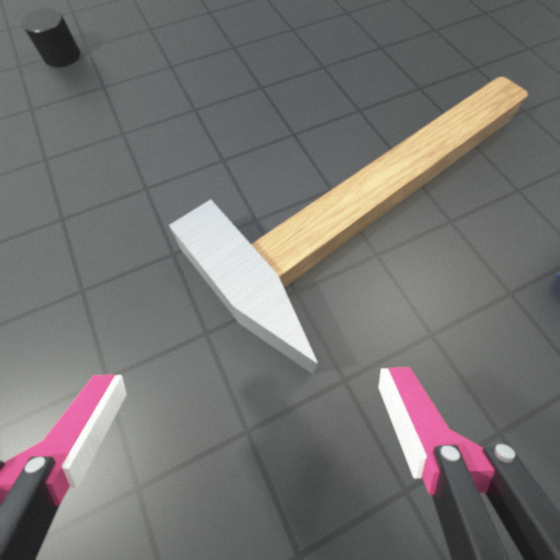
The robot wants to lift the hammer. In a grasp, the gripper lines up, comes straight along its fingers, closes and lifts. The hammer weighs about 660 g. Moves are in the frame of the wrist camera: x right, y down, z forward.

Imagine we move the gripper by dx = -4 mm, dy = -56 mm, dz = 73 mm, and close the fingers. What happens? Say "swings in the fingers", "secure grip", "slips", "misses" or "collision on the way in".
slips

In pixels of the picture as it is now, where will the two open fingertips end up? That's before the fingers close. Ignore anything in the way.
(171, 252) and (337, 248)
